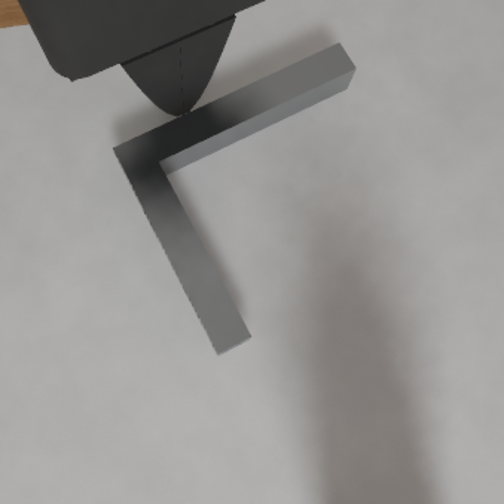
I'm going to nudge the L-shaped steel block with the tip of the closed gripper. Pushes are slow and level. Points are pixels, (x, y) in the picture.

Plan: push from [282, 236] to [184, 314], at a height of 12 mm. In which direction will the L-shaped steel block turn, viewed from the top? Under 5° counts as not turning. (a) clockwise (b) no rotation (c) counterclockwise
a
